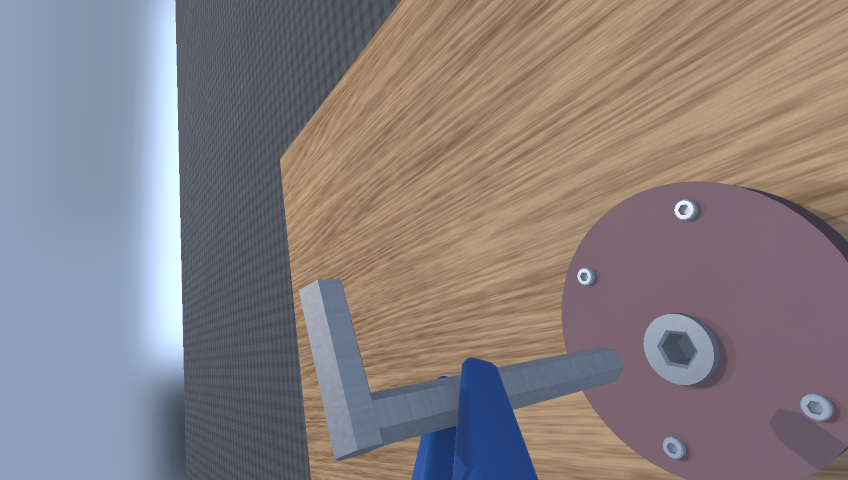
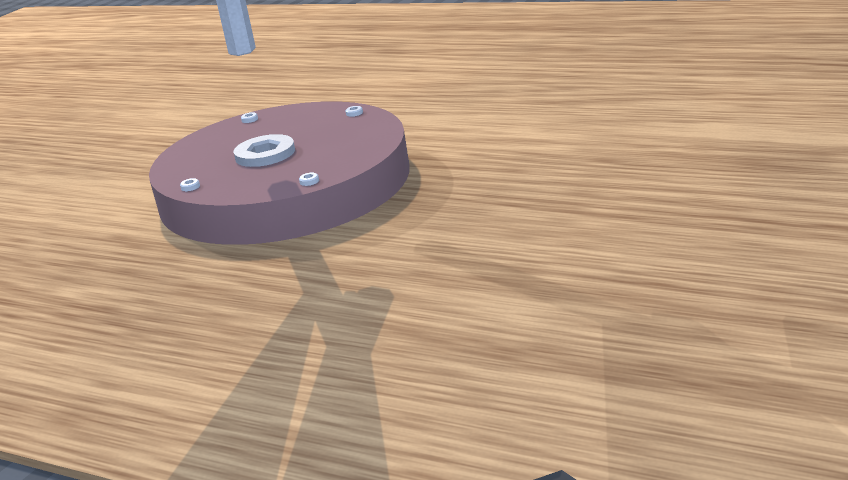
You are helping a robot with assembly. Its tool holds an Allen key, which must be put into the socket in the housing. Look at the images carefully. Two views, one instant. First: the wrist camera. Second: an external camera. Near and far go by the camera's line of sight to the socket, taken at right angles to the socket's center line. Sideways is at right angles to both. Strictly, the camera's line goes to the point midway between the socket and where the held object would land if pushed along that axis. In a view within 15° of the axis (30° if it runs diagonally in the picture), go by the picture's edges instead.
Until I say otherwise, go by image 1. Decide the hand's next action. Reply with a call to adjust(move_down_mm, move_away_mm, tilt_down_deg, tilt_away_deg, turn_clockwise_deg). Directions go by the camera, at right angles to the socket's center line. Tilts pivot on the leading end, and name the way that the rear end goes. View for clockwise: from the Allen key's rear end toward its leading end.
adjust(0.3, -0.2, 0, 0, 0)

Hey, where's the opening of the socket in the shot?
(676, 349)

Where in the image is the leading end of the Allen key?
(609, 363)

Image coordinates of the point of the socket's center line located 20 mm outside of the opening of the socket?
(634, 359)

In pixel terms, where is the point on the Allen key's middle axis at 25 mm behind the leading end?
(535, 380)

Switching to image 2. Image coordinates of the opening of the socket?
(263, 146)

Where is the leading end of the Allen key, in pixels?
(242, 52)

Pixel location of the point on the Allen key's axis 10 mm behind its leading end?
(235, 18)

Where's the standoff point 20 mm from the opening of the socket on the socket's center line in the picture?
(249, 84)

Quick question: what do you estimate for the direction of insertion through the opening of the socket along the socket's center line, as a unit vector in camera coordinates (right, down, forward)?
[0.14, 0.88, 0.46]

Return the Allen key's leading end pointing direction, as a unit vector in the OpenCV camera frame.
[0.14, 0.88, 0.46]

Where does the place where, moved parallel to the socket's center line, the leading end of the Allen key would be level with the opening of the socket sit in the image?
(263, 145)

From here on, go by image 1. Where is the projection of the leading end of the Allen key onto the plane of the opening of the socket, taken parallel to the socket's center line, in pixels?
(675, 348)

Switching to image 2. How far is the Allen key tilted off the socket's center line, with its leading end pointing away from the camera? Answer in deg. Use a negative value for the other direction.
0
